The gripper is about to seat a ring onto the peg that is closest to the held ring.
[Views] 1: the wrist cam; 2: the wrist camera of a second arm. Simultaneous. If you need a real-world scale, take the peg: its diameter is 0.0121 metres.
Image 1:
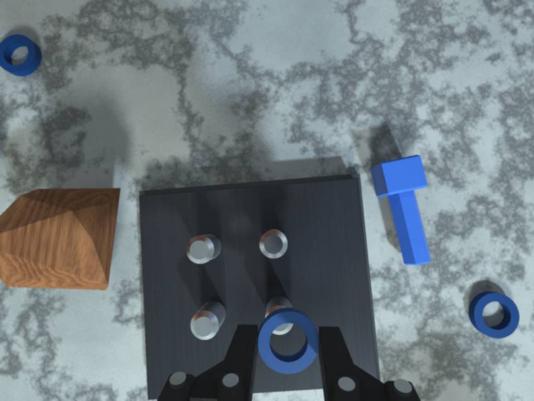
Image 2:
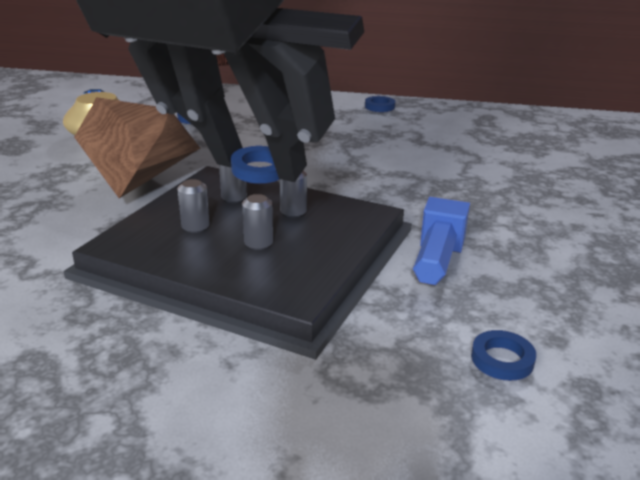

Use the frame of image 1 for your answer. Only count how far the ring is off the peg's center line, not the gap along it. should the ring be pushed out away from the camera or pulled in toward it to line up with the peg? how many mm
pulled in toward the camera, 1.7 mm

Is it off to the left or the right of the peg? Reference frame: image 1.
right

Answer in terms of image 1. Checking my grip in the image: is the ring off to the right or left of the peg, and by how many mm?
Right, 2.9 mm

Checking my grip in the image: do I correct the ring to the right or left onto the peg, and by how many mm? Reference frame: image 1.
Left, 2.9 mm

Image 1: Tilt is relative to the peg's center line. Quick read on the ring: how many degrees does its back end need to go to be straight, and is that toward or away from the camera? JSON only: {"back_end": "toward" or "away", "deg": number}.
{"back_end": "toward", "deg": 3}

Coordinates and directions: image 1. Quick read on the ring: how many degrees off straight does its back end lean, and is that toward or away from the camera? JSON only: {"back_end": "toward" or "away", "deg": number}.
{"back_end": "away", "deg": 3}

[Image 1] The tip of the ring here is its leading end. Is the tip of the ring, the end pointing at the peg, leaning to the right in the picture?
No
